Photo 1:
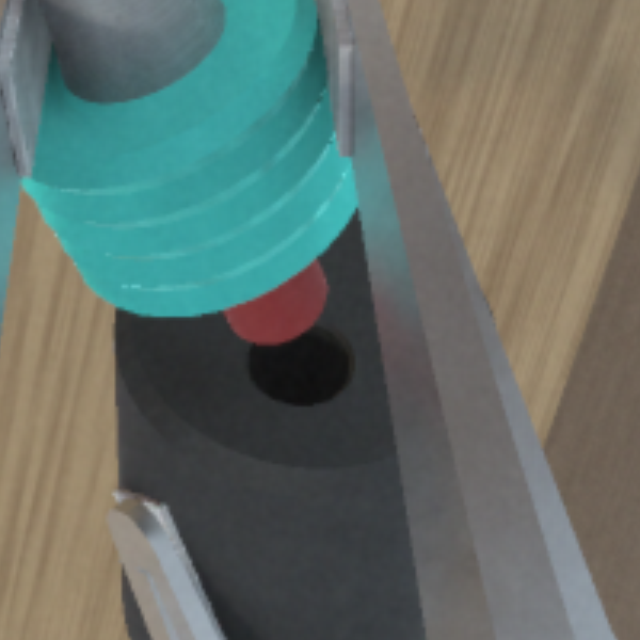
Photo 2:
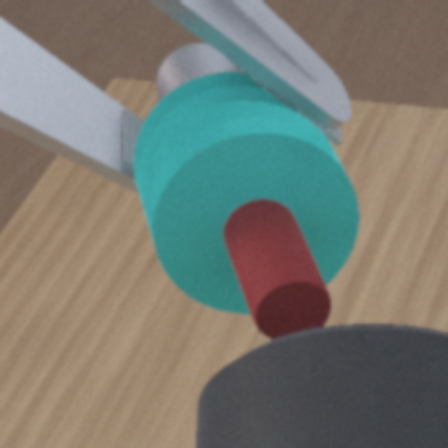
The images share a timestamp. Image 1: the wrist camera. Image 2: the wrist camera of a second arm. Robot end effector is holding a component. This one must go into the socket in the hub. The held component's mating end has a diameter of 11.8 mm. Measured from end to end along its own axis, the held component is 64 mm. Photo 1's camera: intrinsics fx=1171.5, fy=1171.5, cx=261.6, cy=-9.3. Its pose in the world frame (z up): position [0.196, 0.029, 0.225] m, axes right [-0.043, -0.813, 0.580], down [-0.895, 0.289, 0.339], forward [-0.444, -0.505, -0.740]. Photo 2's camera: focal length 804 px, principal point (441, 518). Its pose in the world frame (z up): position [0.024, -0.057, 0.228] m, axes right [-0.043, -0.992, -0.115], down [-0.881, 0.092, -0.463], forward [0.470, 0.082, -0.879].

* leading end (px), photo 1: (278, 301)
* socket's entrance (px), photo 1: (299, 358)
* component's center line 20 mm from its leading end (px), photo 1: (216, 181)
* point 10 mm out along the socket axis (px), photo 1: (304, 301)
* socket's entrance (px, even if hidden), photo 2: (327, 394)
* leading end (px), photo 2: (293, 313)
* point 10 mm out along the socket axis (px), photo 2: (326, 333)
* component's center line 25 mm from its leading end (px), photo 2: (252, 212)
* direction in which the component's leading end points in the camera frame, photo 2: [0.36, 0.78, -0.51]
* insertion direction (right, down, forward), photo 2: [0.06, 0.94, -0.32]
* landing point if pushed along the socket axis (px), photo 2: (294, 395)
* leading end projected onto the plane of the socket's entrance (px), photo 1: (272, 379)
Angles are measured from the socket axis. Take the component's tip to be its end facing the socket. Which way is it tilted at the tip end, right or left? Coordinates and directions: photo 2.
right
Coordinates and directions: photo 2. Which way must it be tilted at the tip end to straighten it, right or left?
left
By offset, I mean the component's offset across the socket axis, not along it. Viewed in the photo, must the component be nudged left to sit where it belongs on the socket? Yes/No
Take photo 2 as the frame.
No
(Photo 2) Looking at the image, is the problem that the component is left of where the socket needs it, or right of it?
It's left of it.
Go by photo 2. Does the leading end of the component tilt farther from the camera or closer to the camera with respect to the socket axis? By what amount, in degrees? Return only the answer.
16.0° closer
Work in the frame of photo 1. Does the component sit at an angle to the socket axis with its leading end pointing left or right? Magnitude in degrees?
21.8° right
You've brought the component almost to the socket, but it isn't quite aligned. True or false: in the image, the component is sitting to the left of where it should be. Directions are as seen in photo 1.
True
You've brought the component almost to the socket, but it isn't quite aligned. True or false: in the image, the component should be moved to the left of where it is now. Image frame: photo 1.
False
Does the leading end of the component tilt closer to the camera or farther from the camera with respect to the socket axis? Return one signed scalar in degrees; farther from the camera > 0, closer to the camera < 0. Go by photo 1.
4.3
